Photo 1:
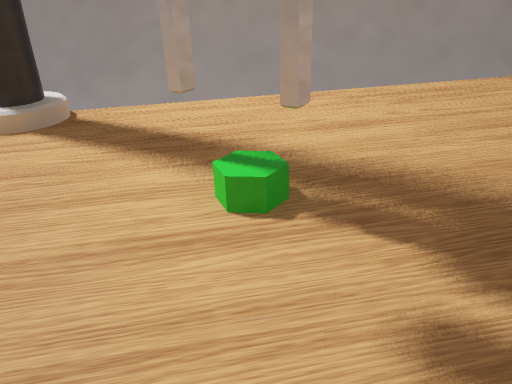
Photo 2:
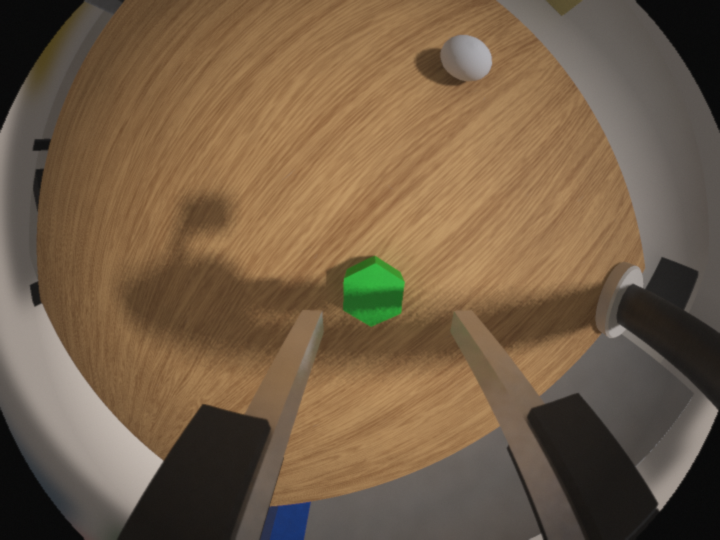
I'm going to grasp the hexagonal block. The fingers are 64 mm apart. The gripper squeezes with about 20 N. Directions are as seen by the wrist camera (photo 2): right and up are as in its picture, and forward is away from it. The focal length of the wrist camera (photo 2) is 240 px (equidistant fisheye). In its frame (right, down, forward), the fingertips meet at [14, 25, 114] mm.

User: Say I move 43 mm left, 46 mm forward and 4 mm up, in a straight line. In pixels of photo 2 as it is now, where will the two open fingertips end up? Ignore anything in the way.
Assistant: [274, 298] and [364, 301]

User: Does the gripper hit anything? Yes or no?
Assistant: Yes

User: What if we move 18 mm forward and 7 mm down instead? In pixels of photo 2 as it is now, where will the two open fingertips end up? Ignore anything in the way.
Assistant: [328, 325] and [439, 325]
